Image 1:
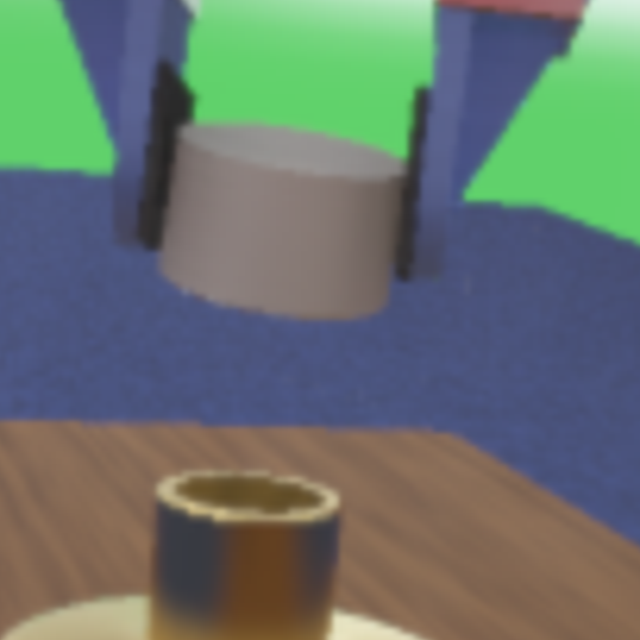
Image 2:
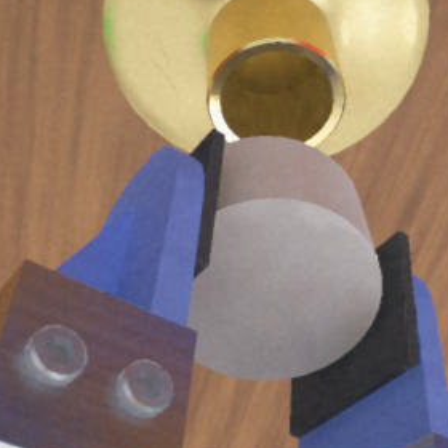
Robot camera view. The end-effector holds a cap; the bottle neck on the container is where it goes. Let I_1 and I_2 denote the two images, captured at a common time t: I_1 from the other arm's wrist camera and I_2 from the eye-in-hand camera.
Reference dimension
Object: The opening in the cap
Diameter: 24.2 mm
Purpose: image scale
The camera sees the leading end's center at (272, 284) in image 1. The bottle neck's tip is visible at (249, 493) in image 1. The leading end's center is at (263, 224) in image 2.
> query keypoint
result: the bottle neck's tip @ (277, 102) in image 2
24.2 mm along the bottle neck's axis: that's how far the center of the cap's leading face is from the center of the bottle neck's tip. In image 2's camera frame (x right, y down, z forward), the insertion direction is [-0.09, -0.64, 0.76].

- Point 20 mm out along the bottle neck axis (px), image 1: (263, 326)
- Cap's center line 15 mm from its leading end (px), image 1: (293, 162)
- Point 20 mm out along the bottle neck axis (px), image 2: (286, 178)
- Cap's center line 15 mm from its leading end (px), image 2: (270, 287)
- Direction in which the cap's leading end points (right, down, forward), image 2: [-0.10, -0.52, 0.85]
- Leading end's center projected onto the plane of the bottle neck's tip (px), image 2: (255, 127)
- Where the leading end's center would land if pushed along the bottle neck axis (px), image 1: (256, 482)
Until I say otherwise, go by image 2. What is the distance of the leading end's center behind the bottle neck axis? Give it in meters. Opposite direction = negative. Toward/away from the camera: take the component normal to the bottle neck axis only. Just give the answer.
0.0043
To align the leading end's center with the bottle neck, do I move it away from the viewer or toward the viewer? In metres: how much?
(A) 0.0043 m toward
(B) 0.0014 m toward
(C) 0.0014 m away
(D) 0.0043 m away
A
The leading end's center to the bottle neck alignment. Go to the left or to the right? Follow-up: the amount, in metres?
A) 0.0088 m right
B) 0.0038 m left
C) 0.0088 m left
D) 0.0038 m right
D
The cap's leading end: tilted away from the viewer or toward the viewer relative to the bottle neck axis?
Away
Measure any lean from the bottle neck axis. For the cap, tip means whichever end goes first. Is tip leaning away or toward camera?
away
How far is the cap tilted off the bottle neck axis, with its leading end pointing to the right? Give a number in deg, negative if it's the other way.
-1
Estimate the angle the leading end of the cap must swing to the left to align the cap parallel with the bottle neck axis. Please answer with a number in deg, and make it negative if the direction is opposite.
-1
